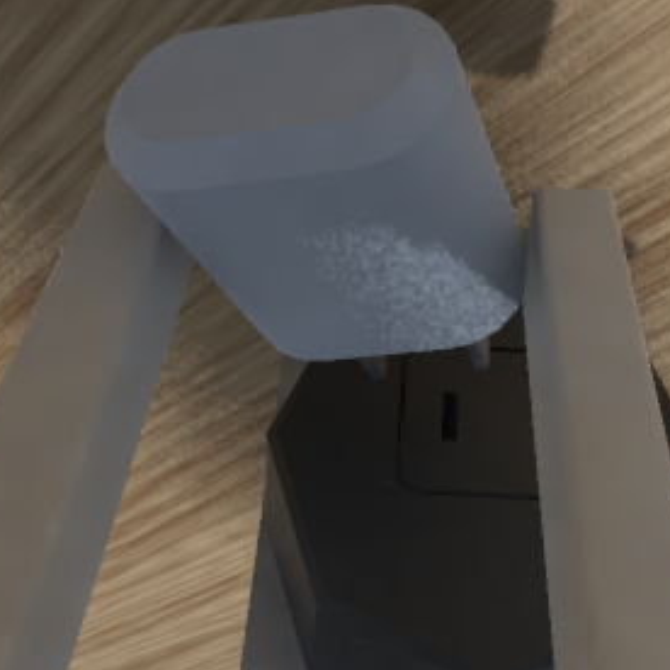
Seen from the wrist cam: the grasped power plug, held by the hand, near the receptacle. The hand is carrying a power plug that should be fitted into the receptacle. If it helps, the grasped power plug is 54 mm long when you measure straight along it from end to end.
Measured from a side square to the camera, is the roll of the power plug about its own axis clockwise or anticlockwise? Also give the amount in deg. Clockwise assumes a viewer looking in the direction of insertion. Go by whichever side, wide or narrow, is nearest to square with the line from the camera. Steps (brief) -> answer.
Across its tip, its midline runs from [376, 356] to [490, 345]
Square to the camera, that would run from [381, 382] to [482, 319]
So it's rolled about 30° clockwise
=> 30° clockwise

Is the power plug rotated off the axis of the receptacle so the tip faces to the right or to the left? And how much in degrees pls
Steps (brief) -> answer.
Tip at [432, 350]
50 mm back along its center line: [284, 103]
If it were straight, that would be at [502, 70]
The difference has a component of 193.2 px to the left
At about 11.81 px/mm, that's 193.2 / 11.81 = 16.4 mm
Its tail end leans asin(16.4 / 50) = 19° that way, so its tip points to the right
=> 19° right

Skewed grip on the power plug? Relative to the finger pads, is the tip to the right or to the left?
Right

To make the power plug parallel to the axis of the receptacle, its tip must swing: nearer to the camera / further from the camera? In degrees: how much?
10° nearer

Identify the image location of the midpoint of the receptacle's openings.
[498, 418]

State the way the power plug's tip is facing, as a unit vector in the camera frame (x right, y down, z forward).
[0.19, 0.58, 0.79]

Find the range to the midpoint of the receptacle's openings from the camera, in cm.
14.1 cm

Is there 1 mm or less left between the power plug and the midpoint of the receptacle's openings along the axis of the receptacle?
No

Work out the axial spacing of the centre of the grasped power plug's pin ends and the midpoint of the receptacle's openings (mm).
11.9

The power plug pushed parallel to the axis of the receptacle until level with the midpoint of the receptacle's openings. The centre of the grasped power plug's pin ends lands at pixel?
[421, 394]
